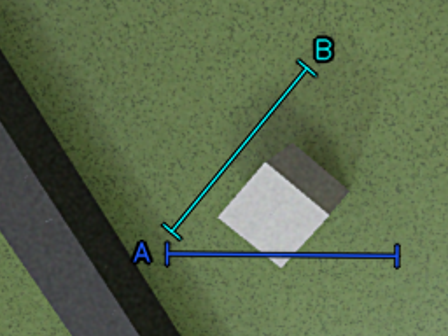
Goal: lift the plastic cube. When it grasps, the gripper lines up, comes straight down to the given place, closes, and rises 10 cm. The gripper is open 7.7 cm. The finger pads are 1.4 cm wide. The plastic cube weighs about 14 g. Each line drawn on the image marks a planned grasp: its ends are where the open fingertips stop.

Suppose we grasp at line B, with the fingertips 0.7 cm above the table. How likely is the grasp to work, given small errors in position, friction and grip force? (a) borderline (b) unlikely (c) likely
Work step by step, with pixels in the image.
Open fingertips: (171, 231) and (306, 68)
Way in: clear.
Between the pads: nothing. They close 0.4 cm to the side of it.
Answer: b
